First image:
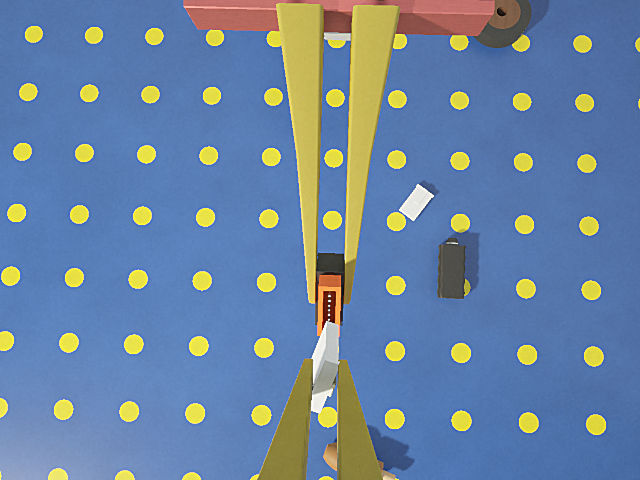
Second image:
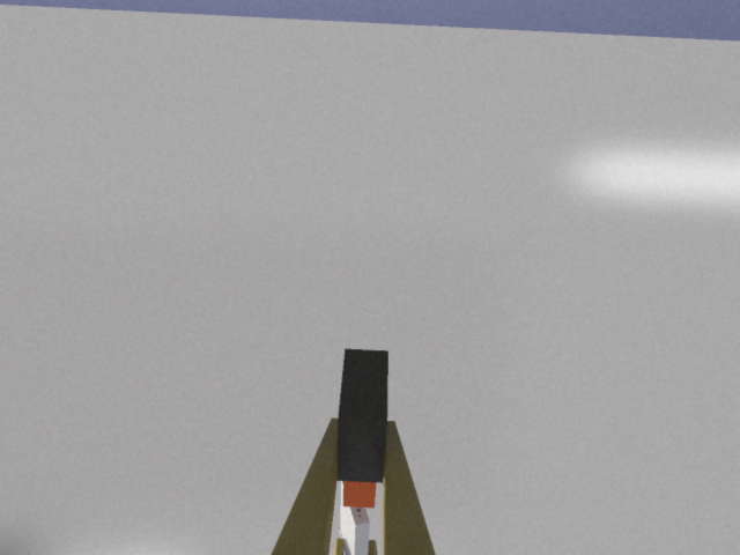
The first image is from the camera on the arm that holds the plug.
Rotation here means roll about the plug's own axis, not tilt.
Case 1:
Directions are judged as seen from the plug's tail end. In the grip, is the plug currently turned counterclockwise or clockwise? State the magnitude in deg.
clockwise, 18°
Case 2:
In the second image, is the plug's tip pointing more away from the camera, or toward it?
toward
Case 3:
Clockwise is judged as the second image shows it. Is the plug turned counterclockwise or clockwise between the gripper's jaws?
counterclockwise
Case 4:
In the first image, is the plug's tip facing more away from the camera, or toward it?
away
